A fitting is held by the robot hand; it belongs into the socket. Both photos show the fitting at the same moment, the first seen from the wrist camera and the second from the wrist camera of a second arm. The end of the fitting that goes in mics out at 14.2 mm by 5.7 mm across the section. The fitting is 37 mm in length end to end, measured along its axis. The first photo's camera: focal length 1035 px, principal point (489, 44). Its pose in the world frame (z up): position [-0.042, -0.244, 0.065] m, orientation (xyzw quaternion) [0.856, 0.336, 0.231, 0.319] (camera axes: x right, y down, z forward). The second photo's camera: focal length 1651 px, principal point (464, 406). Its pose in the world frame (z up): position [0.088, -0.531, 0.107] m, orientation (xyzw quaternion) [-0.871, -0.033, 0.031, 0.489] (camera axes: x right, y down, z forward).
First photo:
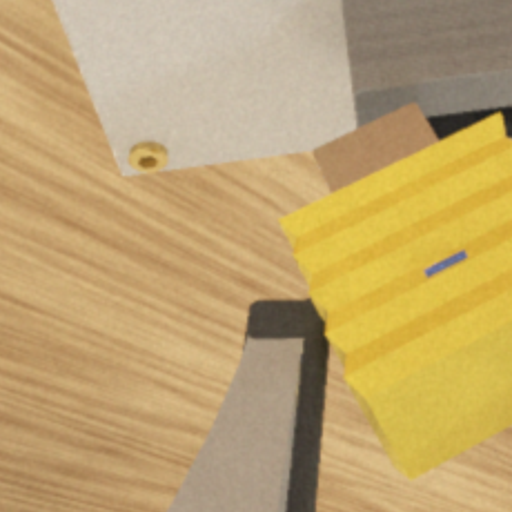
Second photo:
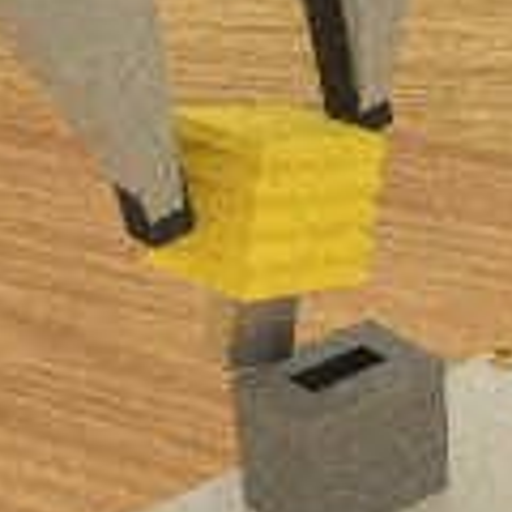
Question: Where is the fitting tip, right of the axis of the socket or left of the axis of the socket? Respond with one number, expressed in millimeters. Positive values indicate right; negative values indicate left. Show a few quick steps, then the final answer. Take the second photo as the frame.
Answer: Tip at (246, 360), socket at (338, 368)
Gap along the axis ≈ 4.3 mm
Pushed straight in, it lands at (249, 384)
Its miss has a component of 90.0 px left
Scale that way ≈ 6.37 px/mm
Offset = 90.0 / 6.37 = 14.1 mm
Final answer: -14.1

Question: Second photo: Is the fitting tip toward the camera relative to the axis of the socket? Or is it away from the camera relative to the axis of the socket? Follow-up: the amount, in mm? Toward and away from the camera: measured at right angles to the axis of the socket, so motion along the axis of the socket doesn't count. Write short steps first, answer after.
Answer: The second photo: tip at (246, 360), socket at (338, 368)
The first photo: tip at (368, 138), socket at (465, 128)
Let g be the gap along the axis, d the offset away from the second photo's camera, and s the offset to the right in the second photo
s ≈ -14.1 mm
In the second photo it looks 2.2 mm out along the axis: 0.87 g + 0.5 d + 0.02 s = 2.2
In the first photo it looks -1.3 mm out along the axis: 0.77 g - 0.47 d + 0.42 s = -1.3
Solving: g = 4.4 mm, d = -2.7 mm
Final answer: 2.7 mm toward

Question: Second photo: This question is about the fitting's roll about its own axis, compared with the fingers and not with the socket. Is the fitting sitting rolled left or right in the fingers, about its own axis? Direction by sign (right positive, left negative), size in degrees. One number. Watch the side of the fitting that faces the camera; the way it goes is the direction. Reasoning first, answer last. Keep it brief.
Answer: Across its tip, its midline runs from (234, 355) to (259, 365)
Square in the fingers, that would run from (237, 354) to (256, 366)
So it's rolled about 10° right
Final answer: +10

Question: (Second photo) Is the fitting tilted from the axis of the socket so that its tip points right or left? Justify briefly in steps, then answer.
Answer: Tip at (246, 360)
30 mm back along its center line: (267, 170)
If it were straight, that would be at (228, 181)
The difference has a component of 39.8 px right
At about 6.83 px/mm, that's 39.8 / 6.83 = 5.8 mm
Its back end leans asin(5.8 / 30) = 11° that way, so its tip points left
Final answer: left

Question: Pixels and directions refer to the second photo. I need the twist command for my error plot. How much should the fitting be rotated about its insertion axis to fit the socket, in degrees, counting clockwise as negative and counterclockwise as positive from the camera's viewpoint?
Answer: -9°

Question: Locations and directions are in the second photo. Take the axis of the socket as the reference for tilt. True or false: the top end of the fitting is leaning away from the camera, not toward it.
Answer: True
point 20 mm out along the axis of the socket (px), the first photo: (493, 252)
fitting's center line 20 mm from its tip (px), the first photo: (431, 256)
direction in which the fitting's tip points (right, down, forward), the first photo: [-0.44, -0.61, 0.66]
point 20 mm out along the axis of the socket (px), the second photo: (330, 255)
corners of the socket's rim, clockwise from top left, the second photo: (286, 377), (362, 344), (389, 359), (312, 393)
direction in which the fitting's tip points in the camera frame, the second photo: [-0.15, 0.93, 0.32]
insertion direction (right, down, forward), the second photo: [0.02, 0.85, 0.52]
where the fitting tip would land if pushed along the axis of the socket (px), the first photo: (365, 113)

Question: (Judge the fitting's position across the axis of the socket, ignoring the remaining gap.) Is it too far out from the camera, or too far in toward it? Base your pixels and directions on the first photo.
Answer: Too far in toward the camera, 6.7 mm.

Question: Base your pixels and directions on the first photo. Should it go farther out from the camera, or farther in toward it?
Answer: Farther out from the camera, 6.7 mm.
